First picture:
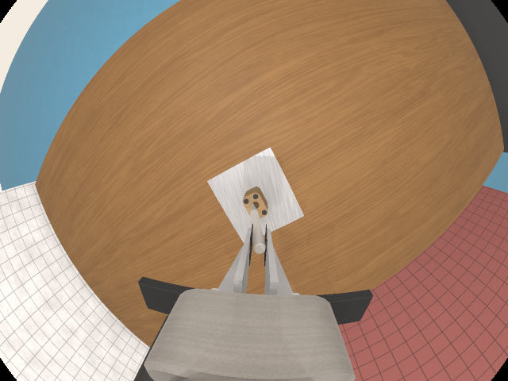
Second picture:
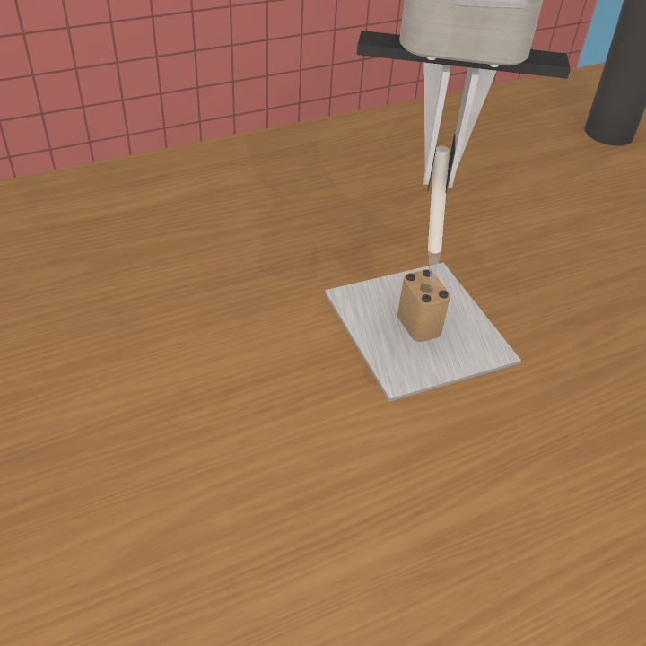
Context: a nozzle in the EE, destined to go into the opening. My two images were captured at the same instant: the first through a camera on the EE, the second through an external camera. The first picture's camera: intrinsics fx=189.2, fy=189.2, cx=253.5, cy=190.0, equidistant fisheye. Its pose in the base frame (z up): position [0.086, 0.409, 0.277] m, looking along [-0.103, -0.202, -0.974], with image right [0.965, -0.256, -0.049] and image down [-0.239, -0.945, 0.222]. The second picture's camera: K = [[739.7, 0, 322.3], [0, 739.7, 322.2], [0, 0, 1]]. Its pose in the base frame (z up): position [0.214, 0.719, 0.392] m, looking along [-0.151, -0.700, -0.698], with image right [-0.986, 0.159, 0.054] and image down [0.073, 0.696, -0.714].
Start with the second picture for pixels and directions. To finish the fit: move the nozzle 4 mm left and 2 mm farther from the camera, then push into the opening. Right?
No. Tilt the nozzle's back end 6 degrees right, pivoting on its tip. Then make that move, and slide it straight in.
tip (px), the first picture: [252, 203]
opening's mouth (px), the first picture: [255, 205]
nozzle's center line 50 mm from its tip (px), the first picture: [254, 217]
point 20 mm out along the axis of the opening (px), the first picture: [254, 210]
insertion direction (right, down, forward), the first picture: [0.05, -0.22, 0.97]
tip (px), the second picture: [431, 290]
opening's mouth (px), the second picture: [426, 288]
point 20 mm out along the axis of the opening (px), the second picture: [430, 267]
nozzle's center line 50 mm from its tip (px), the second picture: [435, 234]
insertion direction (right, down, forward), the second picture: [-0.05, 0.71, 0.70]
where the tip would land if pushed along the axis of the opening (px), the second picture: [431, 290]
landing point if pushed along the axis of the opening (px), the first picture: [252, 203]
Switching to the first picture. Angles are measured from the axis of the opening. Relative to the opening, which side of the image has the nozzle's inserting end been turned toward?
Left
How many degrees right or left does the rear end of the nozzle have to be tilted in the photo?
6° left.
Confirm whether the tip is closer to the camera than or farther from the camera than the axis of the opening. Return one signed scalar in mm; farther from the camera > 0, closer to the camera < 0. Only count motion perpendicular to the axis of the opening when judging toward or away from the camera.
-1
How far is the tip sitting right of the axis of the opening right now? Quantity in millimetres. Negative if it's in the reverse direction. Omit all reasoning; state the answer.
-4
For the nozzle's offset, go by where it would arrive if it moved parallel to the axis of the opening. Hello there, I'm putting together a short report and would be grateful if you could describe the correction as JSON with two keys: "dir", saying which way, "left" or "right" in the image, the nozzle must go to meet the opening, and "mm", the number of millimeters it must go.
{"dir": "right", "mm": 4}
